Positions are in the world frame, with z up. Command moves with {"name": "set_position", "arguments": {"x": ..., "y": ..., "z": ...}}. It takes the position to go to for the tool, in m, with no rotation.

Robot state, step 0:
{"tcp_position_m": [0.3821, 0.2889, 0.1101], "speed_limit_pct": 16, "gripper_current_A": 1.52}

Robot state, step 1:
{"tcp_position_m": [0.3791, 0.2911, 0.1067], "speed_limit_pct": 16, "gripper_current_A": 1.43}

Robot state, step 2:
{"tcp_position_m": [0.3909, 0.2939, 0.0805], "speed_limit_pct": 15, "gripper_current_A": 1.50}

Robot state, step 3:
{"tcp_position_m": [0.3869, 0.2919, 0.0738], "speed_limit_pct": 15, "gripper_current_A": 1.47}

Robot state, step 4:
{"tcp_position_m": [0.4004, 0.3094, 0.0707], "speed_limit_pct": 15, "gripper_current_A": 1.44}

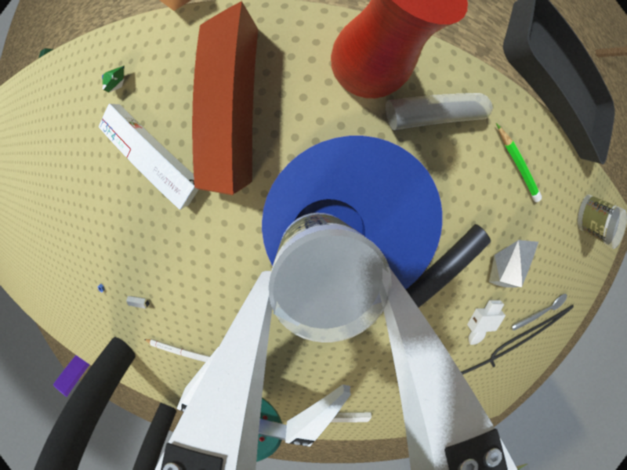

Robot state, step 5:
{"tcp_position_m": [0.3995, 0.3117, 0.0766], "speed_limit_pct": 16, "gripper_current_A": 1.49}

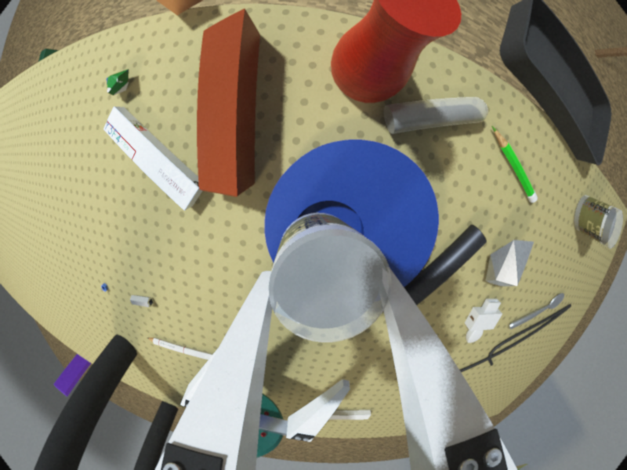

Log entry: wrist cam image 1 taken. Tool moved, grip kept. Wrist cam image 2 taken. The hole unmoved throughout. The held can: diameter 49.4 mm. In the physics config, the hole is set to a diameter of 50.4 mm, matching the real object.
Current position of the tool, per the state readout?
[0.3995, 0.3117, 0.0766]
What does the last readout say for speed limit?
16%
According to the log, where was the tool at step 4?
[0.4004, 0.3094, 0.0707]
